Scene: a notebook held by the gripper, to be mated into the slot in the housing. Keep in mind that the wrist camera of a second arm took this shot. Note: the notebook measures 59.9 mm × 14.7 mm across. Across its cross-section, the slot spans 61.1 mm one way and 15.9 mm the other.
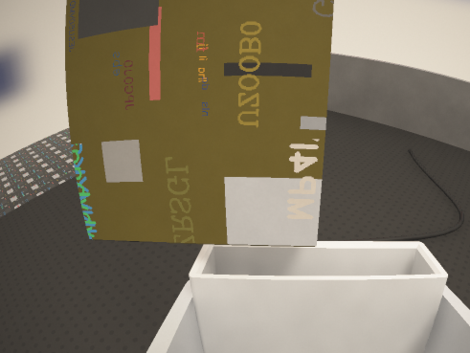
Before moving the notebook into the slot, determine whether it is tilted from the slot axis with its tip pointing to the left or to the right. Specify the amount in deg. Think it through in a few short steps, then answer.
Tip at (199, 231)
50 mm back along its center line: (193, 30)
If it were straight, that would be at (191, 32)
The difference has a component of 3.3 px to the right
At about 4.28 px/mm, that's 3.3 / 4.28 = 0.8 mm
Its back end leans asin(0.8 / 50) = 1° that way, so its tip points to the left
Answer: 1° left
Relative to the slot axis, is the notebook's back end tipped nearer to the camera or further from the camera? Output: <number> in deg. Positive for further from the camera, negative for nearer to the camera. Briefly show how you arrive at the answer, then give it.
If it were straight, the notebook would be seen about 66° from end-on
It's seen about 64° from end-on
Its back end leans 66 - 64 = 2° nearer to the camera, so its tip points further from the camera
Answer: -2
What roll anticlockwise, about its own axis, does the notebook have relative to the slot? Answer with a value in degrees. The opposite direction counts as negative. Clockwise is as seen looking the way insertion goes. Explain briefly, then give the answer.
Across its tip, its midline runs from (102, 228) to (312, 234)
Matched to the slot, that would run from (103, 228) to (312, 235)
So it's rolled about 1° anticlockwise
Answer: 1
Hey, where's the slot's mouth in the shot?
(320, 258)
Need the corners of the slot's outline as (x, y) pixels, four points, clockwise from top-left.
(213, 243), (417, 245), (437, 272), (200, 271)
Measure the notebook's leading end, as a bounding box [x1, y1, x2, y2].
[91, 218, 315, 246]
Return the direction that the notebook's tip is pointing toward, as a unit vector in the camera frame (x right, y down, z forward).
[-0.05, 0.90, 0.44]
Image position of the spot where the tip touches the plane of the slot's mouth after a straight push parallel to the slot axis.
(202, 255)
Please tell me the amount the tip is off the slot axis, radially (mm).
32.1
